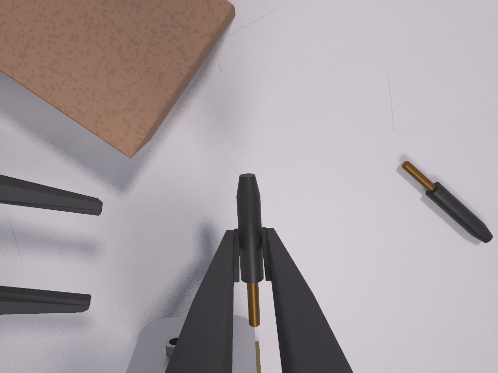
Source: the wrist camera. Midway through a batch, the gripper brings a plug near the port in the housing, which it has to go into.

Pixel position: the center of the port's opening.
(175, 341)

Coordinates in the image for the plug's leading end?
(254, 325)

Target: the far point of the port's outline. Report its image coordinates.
(175, 338)

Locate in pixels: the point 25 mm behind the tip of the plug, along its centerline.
(251, 259)

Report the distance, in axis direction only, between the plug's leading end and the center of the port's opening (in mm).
8 mm

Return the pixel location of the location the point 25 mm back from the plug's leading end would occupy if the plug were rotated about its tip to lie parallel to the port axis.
(251, 259)

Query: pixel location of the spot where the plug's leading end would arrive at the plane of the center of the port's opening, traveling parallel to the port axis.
(255, 344)

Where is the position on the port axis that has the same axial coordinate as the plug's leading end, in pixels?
(173, 322)

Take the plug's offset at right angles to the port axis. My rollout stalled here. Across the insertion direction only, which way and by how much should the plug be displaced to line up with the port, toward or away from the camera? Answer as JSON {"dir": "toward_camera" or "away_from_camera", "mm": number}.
{"dir": "away_from_camera", "mm": 7}

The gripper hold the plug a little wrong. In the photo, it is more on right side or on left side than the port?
Right side

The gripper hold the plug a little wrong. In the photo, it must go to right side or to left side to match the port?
Left side
